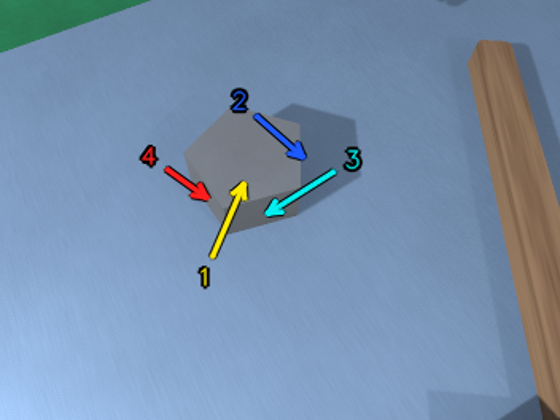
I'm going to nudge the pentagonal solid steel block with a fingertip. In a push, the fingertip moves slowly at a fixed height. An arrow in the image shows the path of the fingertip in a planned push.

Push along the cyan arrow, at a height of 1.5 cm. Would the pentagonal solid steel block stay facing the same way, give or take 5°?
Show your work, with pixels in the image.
The push goes from [333, 171] to [268, 213].
In the image, it goes mostly left.
The center of mass is at [248, 169].
The push's line passes below the center of mass.
Pushing left, below the center of mass, turns it clockwise.
Answer: No.
